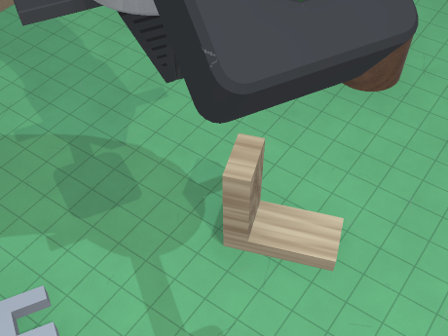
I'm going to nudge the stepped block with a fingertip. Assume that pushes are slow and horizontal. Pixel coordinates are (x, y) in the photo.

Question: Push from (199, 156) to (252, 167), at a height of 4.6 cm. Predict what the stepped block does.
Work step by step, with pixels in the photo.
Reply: In the photo, it goes mostly right.
The center of mass is at (262, 209). Projected to the push's height, it's at (264, 190).
The push's line passes above the center of mass.
Pushing right, above the center of mass, turns it clockwise.
Answer: It slides, and turns clockwise by about 40° (seen from above).
